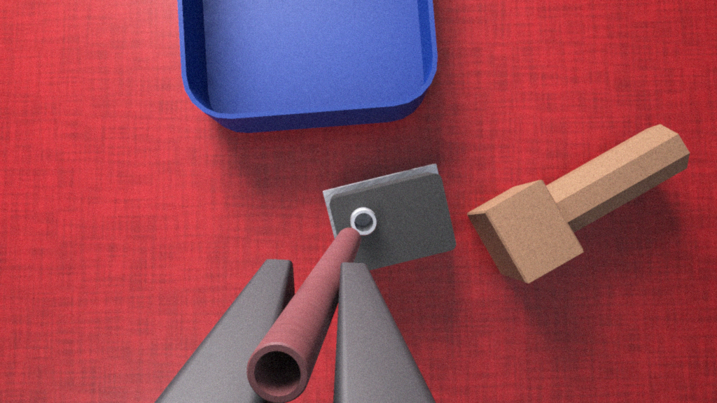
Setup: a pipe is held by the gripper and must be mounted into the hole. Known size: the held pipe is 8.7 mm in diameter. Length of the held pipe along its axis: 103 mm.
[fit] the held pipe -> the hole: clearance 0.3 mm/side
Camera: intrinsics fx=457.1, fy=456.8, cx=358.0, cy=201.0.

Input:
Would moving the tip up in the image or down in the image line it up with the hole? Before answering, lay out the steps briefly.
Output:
Tip at x=349, y=239, hole at x=363, y=222
Gap along the axis ≈ 59.8 mm
Pushed straight in, it lands at x=348, y=217
Its miss has a component of 5.4 px up in the image
Scale that way ≈ 2.02 px/mm
Offset = 5.4 / 2.02 = 2.7 mm
=> down
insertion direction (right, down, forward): [-0.03, -0.10, 0.99]
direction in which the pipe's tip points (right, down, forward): [0.07, -0.09, 0.99]
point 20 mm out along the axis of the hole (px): x=365, y=228
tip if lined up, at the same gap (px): x=370, y=246
